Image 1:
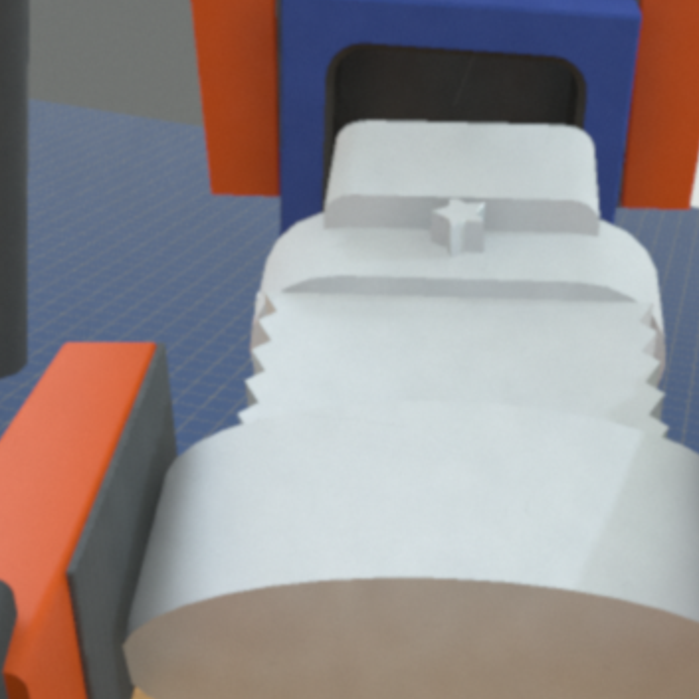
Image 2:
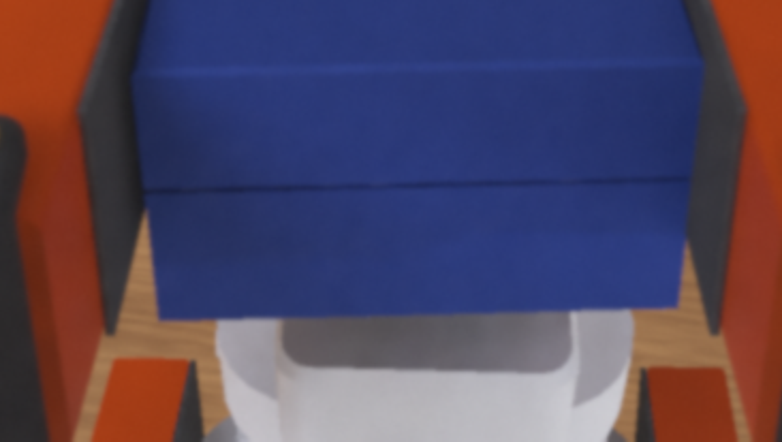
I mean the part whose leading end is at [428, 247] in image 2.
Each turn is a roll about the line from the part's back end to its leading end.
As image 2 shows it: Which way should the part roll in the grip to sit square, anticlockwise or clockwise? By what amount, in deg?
1° clockwise
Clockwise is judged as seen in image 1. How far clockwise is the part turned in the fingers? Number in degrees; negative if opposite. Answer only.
1
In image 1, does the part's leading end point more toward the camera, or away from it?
away
